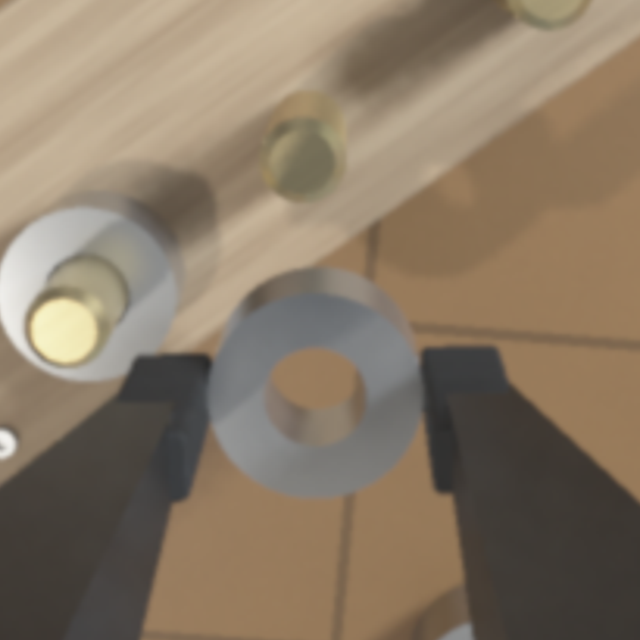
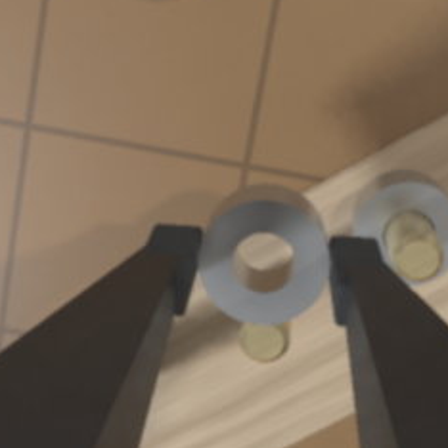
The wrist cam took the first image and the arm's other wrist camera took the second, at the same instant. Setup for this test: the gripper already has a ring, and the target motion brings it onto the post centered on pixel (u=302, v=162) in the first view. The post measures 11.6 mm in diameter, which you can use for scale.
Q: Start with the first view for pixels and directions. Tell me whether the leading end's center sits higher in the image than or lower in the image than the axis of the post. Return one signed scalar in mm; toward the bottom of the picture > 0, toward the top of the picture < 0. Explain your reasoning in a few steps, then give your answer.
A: Leading end at (317, 363), post at (302, 162)
Gap along the axis ≈ 6.0 mm
Pushed straight on, it lands at (317, 349)
Its miss has a component of 186.7 px toward the bottom of the picture
Scale that way ≈ 7.34 px/mm
Offset = 186.7 / 7.34 = 25.4 mm
Answer: 25.4

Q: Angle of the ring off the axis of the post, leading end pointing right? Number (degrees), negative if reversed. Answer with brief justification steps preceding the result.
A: Leading end at (317, 363)
10 mm back along its center line: (315, 389)
If it were straight, that would be at (316, 389)
The difference has a component of 0.3 px left
At about 8.14 px/mm, that's 0.3 / 8.14 = 0.0 mm
Its back end leans asin(0.0 / 10) = 0° that way
Answer: 0

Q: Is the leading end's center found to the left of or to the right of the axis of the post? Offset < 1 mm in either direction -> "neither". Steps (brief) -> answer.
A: Leading end at (317, 363), post at (302, 162)
Gap along the axis ≈ 6.0 mm
Pushed straight on, it lands at (317, 349)
Its miss has a component of 14.3 px right
Scale that way ≈ 7.56 px/mm
Offset = 14.3 / 7.56 = 1.9 mm
Answer: right
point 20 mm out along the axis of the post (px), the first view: (298, 193)
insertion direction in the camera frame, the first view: [-0.01, -0.18, 0.98]
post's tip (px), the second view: (264, 342)
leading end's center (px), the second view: (265, 242)
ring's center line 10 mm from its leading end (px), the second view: (264, 258)
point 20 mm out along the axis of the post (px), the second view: (260, 385)
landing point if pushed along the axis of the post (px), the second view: (266, 233)
